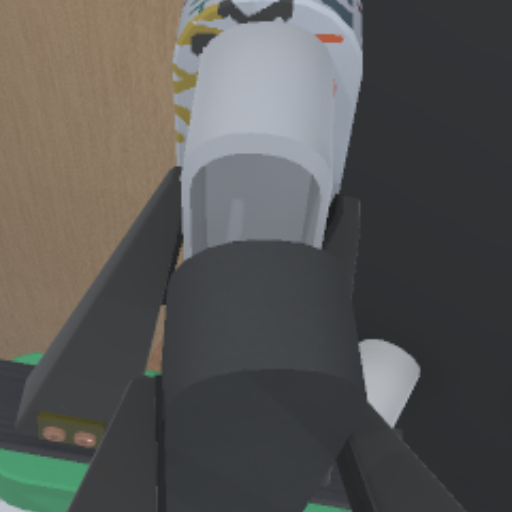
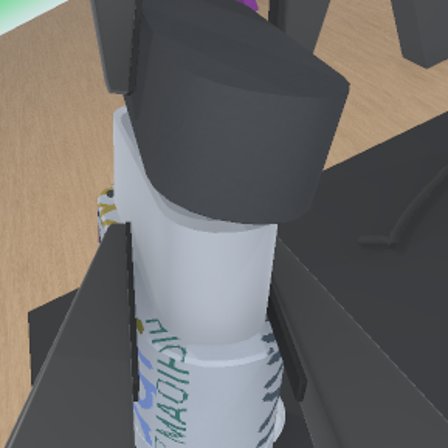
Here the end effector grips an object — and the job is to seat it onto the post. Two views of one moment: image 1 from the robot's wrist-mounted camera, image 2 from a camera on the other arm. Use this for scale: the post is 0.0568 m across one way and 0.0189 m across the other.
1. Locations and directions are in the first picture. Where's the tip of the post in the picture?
(249, 275)
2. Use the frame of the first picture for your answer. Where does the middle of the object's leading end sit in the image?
(238, 358)
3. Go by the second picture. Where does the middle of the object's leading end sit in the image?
(195, 124)
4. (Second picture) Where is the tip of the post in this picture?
(181, 151)
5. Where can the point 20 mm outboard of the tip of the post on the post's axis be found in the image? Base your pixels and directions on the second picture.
(186, 46)
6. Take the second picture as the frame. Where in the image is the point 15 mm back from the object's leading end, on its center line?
(214, 37)
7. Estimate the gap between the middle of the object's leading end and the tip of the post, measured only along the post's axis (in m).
0.0089 m
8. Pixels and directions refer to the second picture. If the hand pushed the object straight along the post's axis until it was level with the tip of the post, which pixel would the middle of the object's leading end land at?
(192, 172)
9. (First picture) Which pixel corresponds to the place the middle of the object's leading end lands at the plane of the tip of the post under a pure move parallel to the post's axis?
(242, 308)
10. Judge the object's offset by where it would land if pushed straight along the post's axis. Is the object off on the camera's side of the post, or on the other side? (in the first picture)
the other side
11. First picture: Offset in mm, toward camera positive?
-8.7 mm
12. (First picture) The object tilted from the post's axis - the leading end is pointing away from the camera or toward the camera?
Toward
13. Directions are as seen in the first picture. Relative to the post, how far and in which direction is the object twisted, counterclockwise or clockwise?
It's twisted 5° clockwise.
